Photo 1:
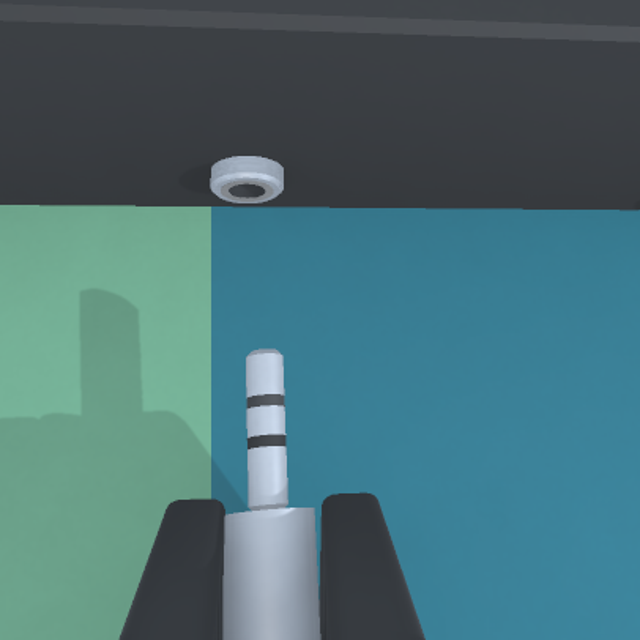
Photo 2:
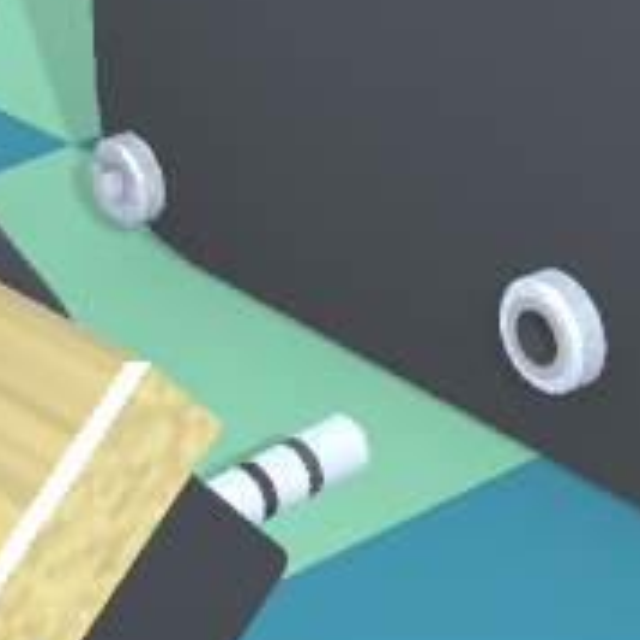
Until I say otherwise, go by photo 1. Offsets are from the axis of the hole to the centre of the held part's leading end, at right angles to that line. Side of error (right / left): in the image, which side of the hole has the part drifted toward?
Right

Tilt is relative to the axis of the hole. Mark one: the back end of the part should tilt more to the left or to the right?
left

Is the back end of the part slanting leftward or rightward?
It slants rightward.

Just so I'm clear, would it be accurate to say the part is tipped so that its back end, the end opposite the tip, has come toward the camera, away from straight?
No
